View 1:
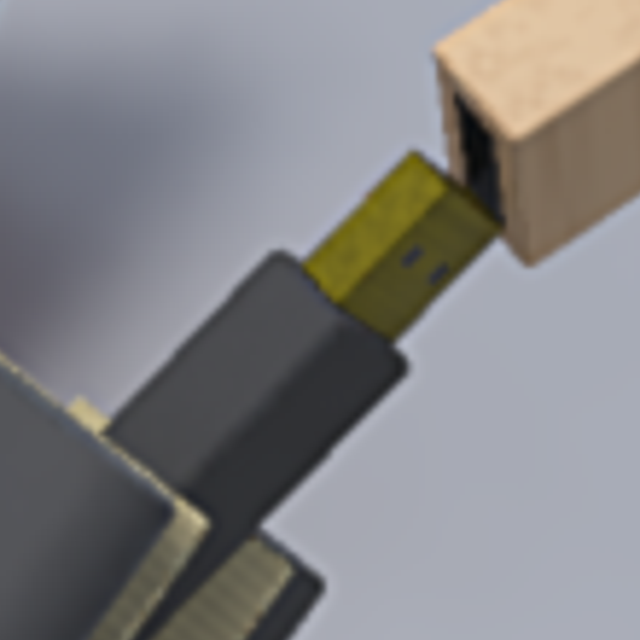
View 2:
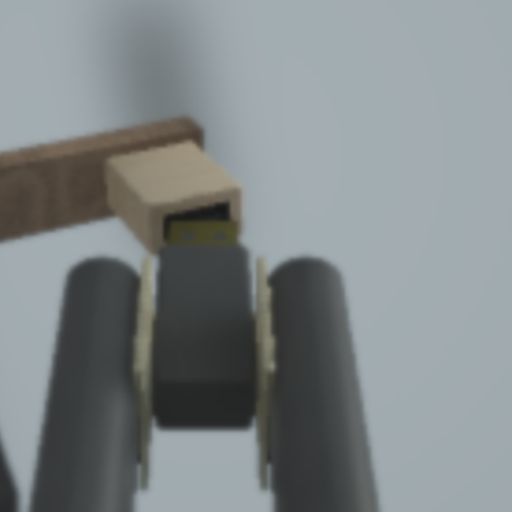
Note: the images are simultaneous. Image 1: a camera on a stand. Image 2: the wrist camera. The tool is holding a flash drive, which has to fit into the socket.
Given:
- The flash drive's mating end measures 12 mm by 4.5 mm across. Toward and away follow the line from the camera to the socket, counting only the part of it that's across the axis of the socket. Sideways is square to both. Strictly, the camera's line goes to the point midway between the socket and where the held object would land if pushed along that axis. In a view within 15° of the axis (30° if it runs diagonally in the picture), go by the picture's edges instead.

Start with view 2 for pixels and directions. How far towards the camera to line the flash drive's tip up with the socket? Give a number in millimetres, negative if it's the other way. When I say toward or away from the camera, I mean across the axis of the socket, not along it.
1
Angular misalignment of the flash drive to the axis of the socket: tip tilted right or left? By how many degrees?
Right, 20°
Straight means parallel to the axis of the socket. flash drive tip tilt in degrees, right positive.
20
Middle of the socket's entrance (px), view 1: (480, 161)
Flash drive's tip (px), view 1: (460, 187)
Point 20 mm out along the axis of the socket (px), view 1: (259, 308)
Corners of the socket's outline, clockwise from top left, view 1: (453, 87), (496, 138), (506, 233), (464, 184)
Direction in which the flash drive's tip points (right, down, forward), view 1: [0.71, -0.67, -0.22]
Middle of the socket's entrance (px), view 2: (197, 221)
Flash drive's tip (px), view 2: (204, 231)
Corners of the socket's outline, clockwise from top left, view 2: (162, 215), (230, 200), (231, 227), (163, 242)
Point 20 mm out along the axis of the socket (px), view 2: (246, 271)
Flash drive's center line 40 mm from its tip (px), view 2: (204, 368)
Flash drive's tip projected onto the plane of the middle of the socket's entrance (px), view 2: (198, 226)
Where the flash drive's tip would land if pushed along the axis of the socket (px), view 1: (487, 169)
